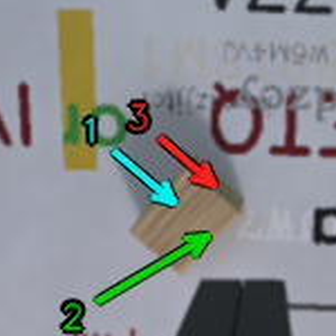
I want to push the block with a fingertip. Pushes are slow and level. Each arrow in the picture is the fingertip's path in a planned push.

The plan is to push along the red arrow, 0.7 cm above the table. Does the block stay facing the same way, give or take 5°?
No.
